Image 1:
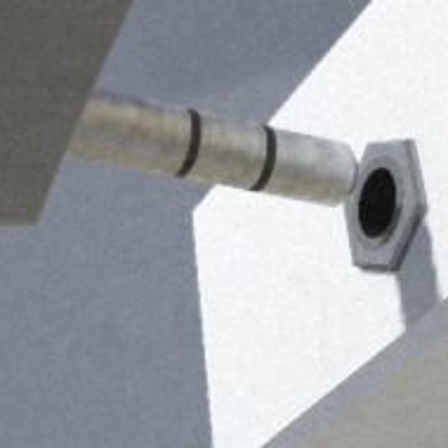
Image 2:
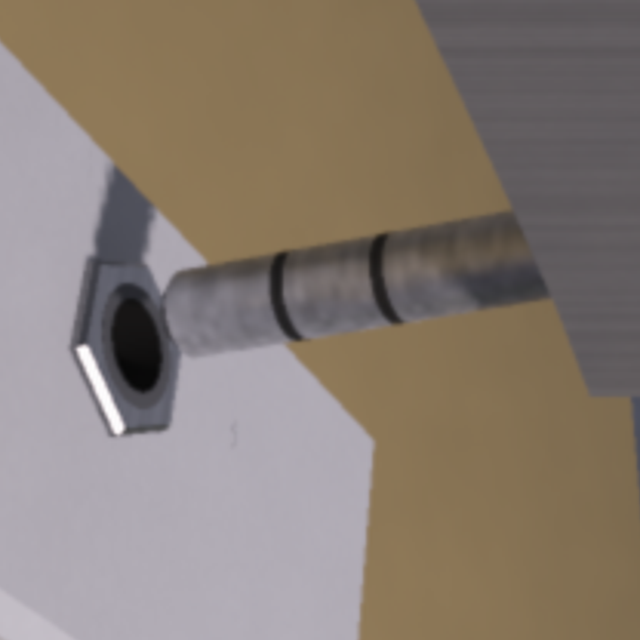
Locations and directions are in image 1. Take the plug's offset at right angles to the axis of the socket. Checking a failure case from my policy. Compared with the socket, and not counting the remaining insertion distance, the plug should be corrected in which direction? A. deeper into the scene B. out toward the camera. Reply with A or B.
A
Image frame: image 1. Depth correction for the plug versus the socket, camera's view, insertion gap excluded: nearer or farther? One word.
farther
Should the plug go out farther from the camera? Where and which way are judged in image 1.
Yes
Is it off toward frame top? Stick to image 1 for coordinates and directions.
Yes
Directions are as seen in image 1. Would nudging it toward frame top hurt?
Yes
